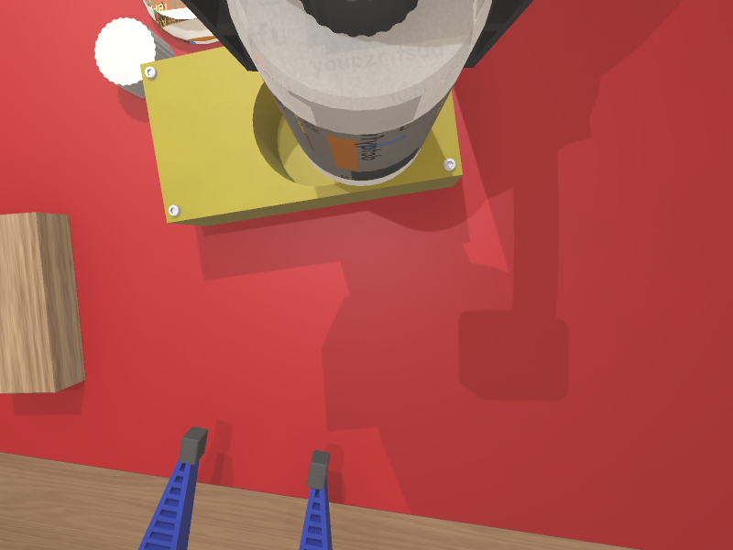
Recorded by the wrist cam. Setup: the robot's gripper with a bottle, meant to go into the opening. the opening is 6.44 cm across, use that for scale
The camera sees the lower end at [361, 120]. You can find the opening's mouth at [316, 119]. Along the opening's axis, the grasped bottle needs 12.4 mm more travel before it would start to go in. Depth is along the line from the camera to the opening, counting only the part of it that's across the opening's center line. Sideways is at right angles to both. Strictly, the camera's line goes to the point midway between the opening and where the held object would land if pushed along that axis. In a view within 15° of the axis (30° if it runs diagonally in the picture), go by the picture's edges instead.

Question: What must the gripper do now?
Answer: Swing the bottle's top 6° left, pivoting on its lower end. Shift the bottle 18 mm left and 16 mm away from the camera. Then guide it straight in.
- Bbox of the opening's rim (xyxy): [252, 50, 382, 186]
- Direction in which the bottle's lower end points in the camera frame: [0.00, -0.03, 1.00]
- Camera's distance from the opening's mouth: 21.2 cm
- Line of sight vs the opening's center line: 21°
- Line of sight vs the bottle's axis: 19°
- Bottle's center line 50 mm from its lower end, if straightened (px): [344, 75]
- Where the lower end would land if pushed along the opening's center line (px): [364, 128]
